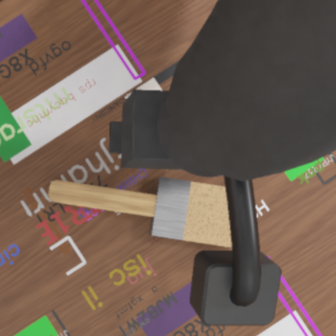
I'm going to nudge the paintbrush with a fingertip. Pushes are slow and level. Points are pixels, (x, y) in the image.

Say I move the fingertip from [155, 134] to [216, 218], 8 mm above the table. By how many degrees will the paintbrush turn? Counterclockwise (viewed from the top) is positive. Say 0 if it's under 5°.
-20
